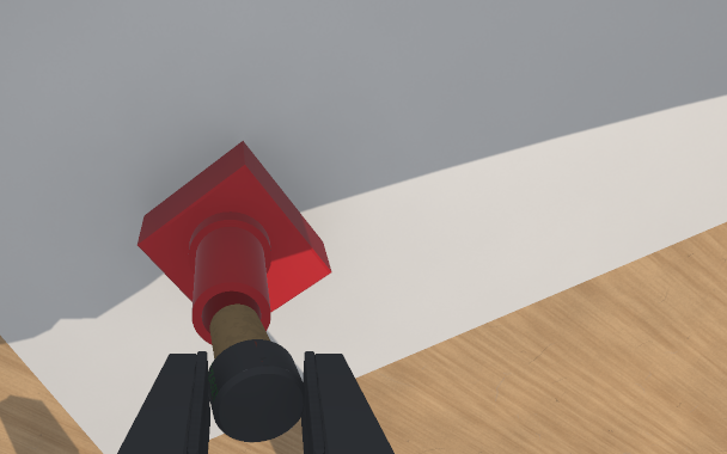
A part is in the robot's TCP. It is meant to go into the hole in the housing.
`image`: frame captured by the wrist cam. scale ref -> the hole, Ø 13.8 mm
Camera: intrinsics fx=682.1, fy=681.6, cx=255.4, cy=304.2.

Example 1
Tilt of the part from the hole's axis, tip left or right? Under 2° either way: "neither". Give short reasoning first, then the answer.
Tip at (234, 326)
20 mm back along its center line: (251, 378)
If it were straight, that would be at (236, 380)
The difference has a component of 15.3 px right
At about 4.97 px/mm, that's 15.3 / 4.97 = 3.1 mm
Its back end leans asin(3.1 / 20) = 9° that way, so its tip points left
Final answer: left

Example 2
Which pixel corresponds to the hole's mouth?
(231, 316)

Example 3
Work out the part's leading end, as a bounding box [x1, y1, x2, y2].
[209, 304, 259, 346]

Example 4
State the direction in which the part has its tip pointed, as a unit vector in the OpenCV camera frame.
[-0.20, -0.50, 0.84]

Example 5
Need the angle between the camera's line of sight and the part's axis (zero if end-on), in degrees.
34°

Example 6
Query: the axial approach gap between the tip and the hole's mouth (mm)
4.4 mm

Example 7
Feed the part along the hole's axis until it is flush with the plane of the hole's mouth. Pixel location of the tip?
(234, 315)
